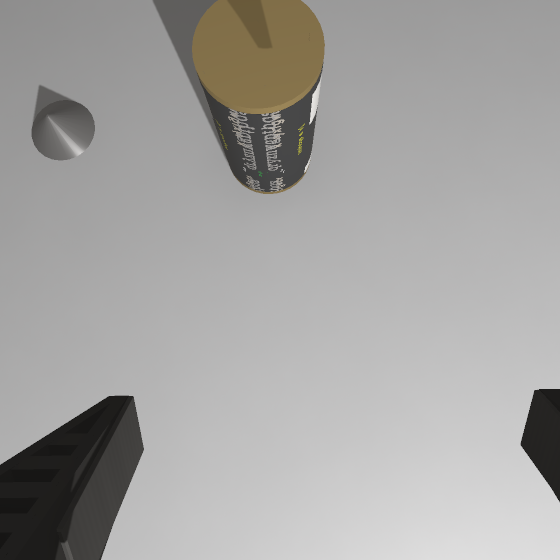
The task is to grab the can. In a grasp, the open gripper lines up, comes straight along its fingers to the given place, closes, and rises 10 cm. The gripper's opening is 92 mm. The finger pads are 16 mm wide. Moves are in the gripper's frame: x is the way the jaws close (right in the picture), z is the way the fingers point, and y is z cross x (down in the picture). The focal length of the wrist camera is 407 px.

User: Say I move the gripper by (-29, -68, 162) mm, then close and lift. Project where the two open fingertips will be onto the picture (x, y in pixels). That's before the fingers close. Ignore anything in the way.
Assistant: (164, 114) and (333, 109)

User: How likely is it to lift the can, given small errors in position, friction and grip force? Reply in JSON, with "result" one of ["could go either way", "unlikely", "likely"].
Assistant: {"result": "could go either way"}

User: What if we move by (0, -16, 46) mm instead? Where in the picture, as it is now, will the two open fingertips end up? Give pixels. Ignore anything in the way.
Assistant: (177, 286) and (458, 280)

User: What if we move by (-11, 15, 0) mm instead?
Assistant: (104, 468) and (469, 464)
